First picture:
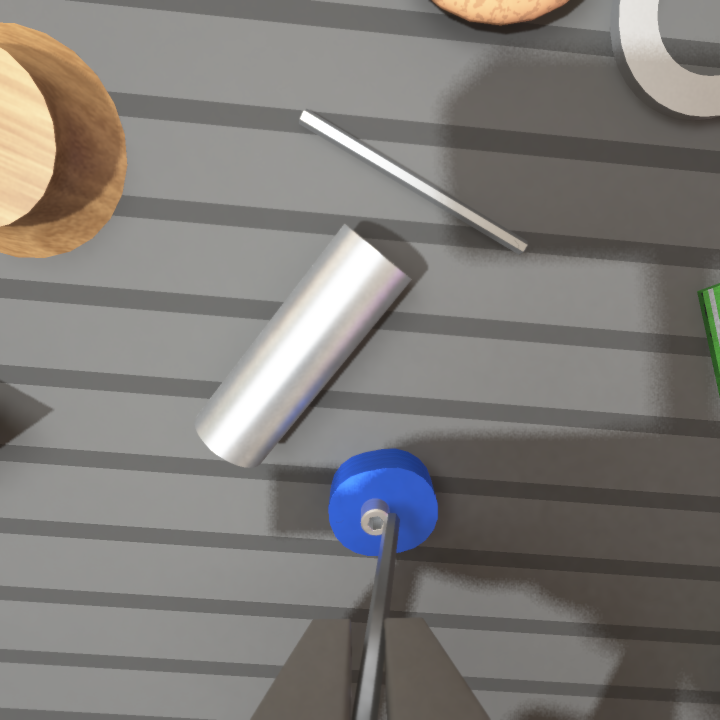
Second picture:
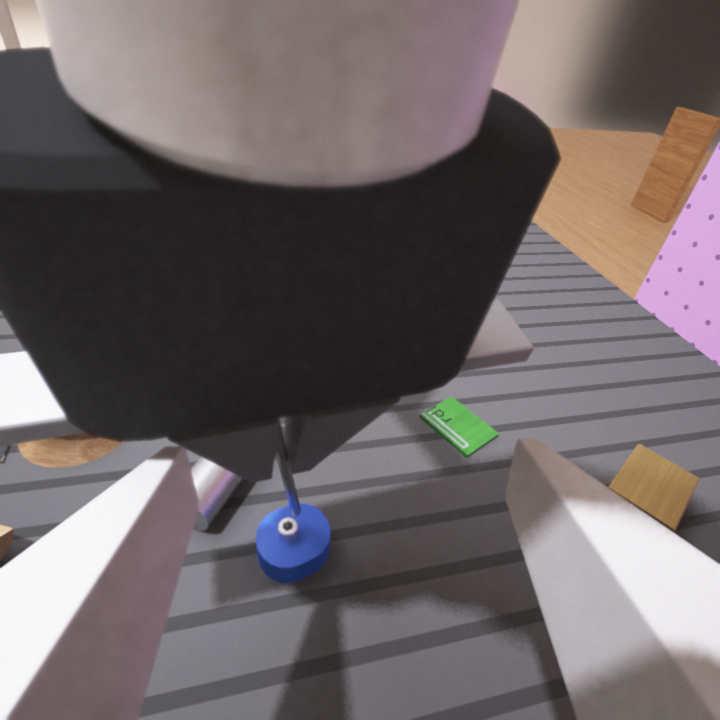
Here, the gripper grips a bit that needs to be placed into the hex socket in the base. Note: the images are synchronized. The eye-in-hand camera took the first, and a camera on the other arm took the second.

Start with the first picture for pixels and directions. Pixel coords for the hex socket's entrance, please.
(375, 523)
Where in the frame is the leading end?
(392, 518)
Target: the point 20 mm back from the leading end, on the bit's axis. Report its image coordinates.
(384, 578)
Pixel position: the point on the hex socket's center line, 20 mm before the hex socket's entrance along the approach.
(378, 580)
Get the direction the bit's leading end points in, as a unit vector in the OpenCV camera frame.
[0.12, -0.27, 0.96]
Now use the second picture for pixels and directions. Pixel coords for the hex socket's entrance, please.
(287, 525)
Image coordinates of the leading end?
(296, 512)
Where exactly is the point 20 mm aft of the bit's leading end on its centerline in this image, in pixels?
(288, 481)
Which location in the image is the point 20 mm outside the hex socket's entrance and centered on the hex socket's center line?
(287, 492)
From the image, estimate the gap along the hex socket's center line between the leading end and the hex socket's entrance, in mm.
2.6 mm
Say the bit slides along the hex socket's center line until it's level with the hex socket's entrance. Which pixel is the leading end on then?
(296, 516)
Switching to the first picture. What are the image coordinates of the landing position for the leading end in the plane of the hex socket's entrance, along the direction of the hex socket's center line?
(391, 512)
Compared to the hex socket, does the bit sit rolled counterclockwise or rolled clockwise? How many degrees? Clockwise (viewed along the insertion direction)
Clockwise, 11 degrees
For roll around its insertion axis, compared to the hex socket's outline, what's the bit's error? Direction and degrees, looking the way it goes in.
Clockwise 11°
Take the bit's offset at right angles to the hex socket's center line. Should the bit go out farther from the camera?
Yes
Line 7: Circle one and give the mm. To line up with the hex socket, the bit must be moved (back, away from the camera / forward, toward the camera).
Back, away from the camera, 2.6 mm
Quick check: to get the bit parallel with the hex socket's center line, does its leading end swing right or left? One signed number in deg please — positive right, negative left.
-8
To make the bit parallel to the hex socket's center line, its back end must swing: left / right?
Right
